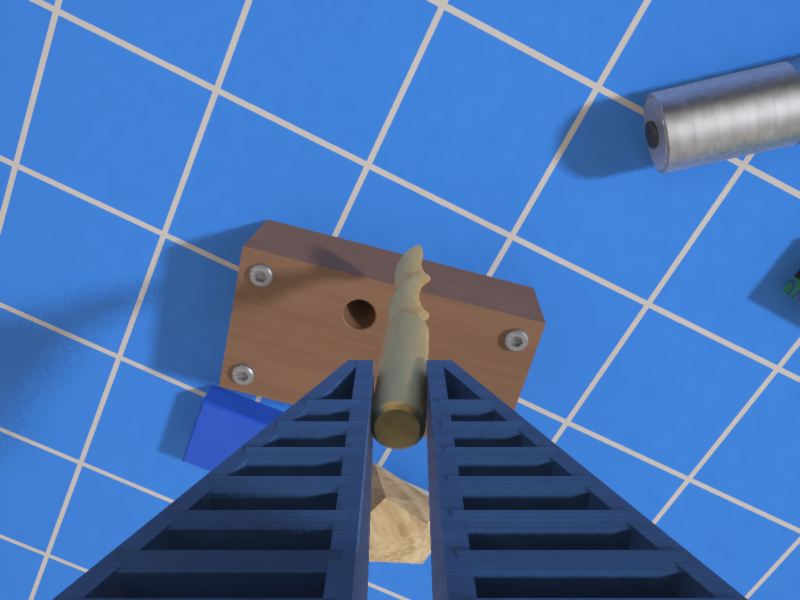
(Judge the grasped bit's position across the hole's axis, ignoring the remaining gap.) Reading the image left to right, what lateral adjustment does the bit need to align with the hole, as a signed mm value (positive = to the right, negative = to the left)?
-9.3 mm
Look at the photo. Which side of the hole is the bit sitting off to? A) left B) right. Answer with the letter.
B
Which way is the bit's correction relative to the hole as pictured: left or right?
Left
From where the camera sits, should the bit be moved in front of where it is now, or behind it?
behind
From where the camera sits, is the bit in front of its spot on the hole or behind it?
in front
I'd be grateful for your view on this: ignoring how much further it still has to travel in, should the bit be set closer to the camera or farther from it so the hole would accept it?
farther
